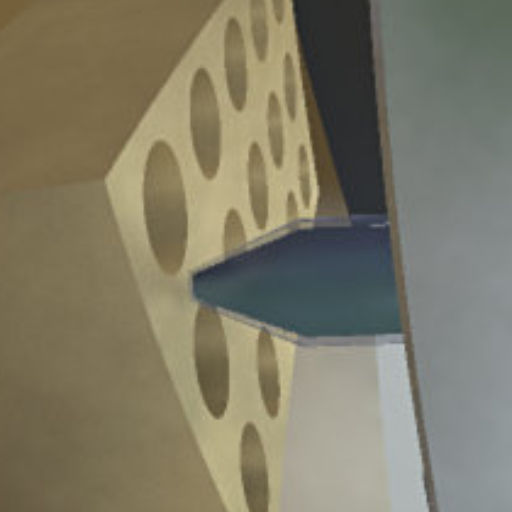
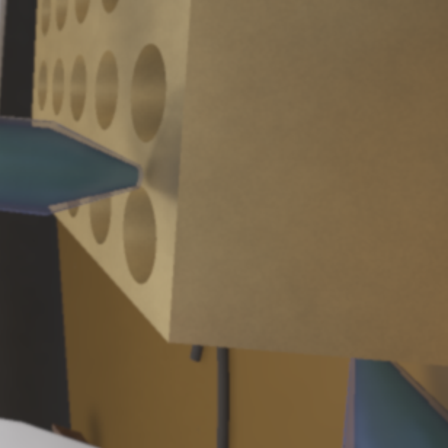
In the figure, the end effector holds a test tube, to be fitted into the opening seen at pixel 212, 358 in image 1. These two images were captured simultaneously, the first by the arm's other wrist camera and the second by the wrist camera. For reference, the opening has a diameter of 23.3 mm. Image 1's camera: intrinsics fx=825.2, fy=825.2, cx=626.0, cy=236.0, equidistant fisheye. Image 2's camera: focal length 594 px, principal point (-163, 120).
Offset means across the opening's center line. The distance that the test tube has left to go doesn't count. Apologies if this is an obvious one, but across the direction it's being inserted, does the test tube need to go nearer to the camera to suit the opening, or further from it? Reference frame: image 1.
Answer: further

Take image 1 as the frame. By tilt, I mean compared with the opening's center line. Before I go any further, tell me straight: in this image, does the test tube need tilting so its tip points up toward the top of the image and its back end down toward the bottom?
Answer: No

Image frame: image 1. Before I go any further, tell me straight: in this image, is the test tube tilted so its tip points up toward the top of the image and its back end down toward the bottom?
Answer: Yes

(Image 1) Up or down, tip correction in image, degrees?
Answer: Down 3°

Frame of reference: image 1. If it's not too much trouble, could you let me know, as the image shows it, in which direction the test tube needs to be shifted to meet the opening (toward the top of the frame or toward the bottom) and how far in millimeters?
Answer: Toward the bottom of the frame, 14 mm
